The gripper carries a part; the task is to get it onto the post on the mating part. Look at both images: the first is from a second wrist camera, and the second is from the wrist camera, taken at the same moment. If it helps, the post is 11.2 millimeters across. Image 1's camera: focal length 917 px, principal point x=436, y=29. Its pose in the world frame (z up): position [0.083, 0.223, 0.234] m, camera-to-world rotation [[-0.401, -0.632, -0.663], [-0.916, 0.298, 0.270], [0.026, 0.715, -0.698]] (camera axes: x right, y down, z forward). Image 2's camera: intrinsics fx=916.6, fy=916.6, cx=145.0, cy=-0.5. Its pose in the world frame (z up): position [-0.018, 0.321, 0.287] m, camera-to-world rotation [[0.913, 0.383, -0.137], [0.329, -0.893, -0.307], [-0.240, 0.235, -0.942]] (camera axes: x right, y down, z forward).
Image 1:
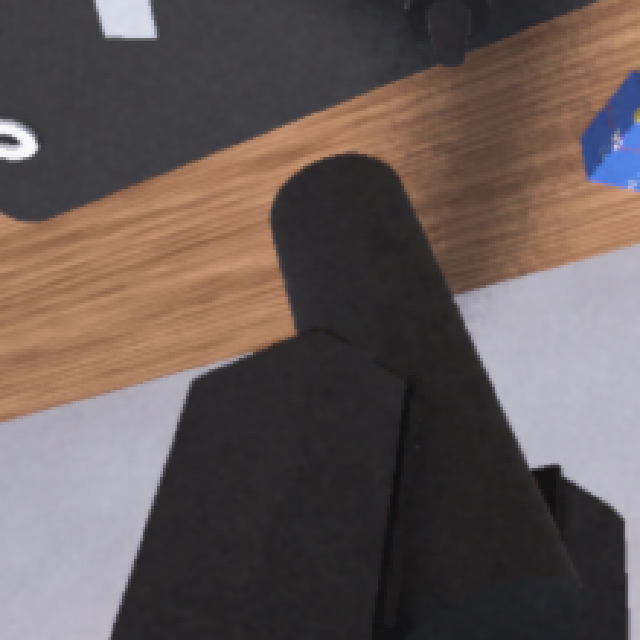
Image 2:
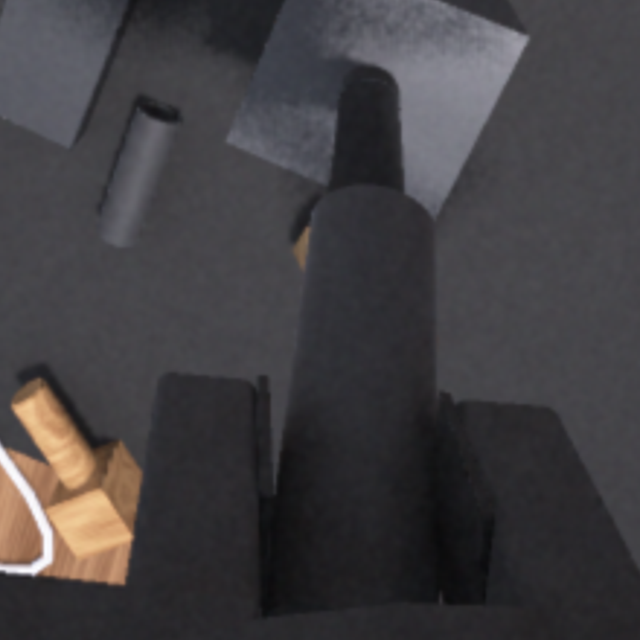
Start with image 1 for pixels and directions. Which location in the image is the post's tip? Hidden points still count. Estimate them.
x=451, y=57
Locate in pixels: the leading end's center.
x=337, y=207
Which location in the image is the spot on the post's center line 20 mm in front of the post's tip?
x=458, y=205
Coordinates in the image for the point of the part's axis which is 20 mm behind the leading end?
x=383, y=339
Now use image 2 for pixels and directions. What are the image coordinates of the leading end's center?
x=372, y=226
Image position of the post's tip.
x=363, y=299
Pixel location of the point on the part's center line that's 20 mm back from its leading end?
x=363, y=361
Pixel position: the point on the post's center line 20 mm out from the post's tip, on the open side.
x=360, y=385
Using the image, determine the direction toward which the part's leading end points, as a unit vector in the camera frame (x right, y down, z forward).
[0.24, -0.58, 0.78]
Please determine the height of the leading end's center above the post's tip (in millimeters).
11.9 mm
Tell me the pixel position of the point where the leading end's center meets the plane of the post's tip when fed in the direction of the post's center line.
x=373, y=187
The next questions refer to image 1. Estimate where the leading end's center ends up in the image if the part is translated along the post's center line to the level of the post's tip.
x=342, y=126
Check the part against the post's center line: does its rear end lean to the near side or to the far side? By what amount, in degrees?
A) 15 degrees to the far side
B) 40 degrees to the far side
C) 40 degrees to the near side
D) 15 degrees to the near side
D
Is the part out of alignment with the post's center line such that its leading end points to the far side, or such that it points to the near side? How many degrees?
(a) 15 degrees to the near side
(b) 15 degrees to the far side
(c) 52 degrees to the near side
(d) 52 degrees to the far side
b
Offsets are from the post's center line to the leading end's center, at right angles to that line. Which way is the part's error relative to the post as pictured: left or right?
Left
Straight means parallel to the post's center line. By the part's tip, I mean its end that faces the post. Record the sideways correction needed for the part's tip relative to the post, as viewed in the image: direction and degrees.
Right, 16°
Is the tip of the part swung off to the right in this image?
No.
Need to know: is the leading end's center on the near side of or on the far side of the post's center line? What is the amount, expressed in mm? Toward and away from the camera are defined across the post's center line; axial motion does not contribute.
Far side, 12.7 mm
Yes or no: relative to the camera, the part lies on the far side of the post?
Yes
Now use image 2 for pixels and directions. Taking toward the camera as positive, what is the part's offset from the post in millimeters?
18.1 mm
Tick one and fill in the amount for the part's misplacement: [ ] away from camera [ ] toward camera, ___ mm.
Toward camera, 18.1 mm
